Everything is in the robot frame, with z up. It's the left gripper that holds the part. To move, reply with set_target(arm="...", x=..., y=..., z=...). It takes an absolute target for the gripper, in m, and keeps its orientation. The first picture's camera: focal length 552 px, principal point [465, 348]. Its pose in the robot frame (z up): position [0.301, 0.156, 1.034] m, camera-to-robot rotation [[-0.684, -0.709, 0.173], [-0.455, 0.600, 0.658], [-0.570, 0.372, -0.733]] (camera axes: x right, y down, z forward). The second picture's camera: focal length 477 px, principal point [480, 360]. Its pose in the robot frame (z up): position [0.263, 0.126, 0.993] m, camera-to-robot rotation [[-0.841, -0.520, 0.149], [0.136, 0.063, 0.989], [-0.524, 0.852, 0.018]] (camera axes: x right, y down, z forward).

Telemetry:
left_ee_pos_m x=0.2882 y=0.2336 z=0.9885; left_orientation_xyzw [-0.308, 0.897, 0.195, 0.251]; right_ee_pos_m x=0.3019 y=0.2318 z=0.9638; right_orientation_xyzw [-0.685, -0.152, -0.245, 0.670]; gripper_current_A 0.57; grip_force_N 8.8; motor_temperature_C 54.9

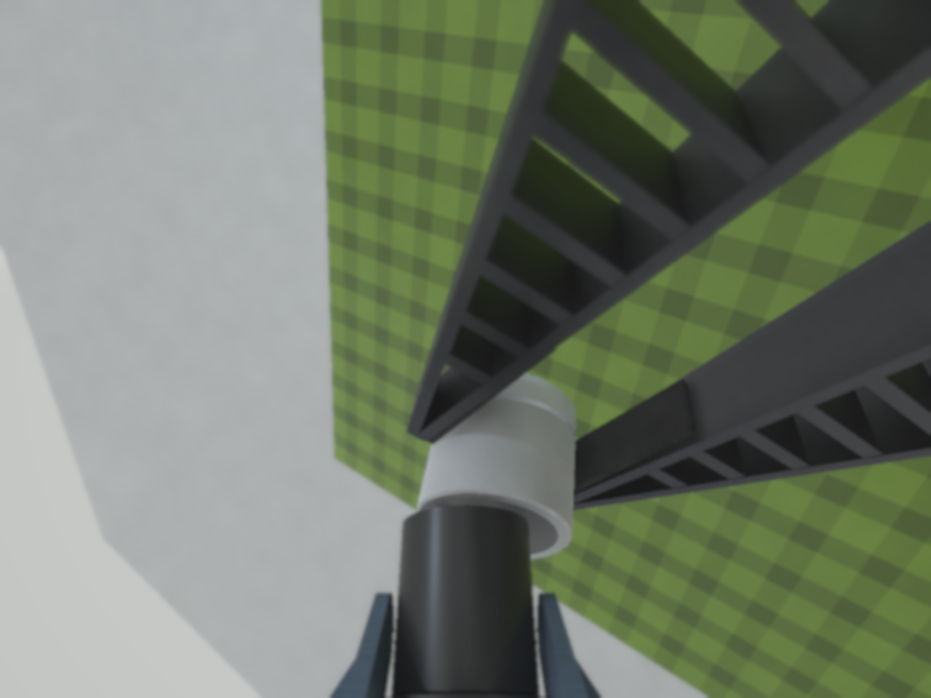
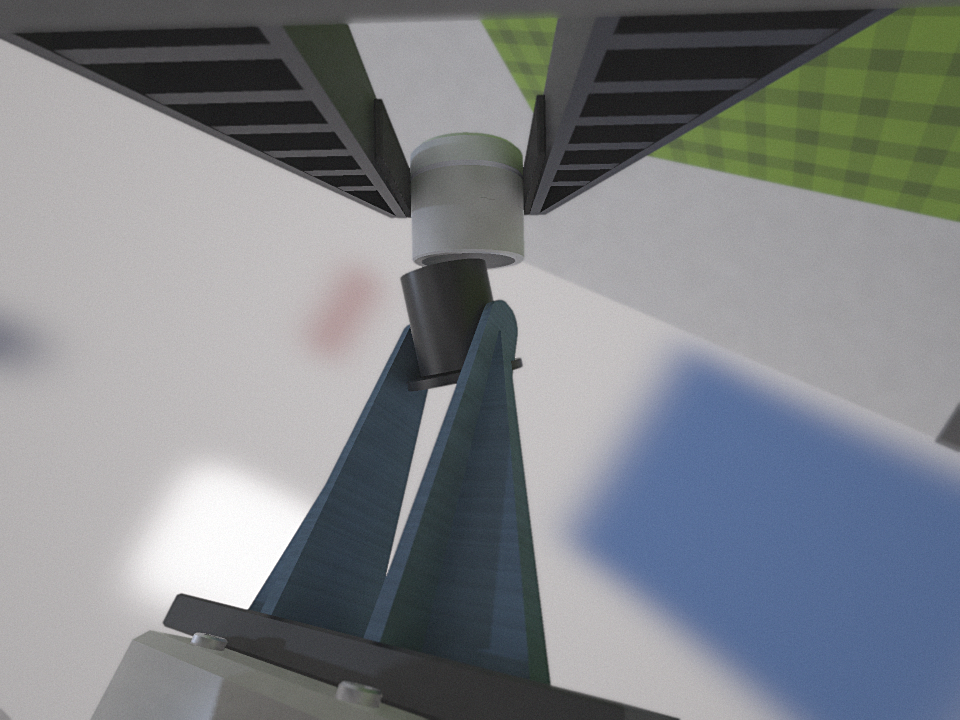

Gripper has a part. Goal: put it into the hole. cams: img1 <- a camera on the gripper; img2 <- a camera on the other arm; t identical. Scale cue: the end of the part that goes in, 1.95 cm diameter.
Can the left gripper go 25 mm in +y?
set_target(arm="left", x=0.2882, y=0.2586, z=0.9885)
